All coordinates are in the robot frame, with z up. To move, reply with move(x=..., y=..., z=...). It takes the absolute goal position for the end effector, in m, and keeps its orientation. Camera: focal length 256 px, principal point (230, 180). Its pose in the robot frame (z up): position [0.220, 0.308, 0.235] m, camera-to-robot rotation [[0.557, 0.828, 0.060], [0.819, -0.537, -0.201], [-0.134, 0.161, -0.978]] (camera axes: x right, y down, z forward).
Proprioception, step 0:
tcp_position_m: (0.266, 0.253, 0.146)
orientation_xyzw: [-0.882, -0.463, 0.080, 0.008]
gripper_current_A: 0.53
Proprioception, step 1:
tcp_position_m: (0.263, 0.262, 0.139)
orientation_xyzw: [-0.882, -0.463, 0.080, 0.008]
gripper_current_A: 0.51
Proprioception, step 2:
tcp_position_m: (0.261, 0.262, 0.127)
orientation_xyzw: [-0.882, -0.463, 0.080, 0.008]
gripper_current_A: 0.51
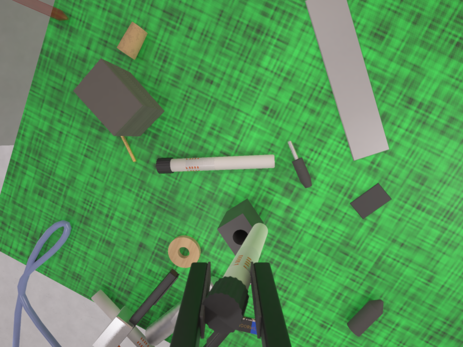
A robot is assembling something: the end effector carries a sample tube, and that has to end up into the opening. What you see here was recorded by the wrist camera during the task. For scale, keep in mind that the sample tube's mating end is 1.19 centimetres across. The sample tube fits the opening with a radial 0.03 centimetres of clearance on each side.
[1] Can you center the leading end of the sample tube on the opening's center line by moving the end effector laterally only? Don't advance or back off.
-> move(x=0.259, y=0.246, z=0.127)
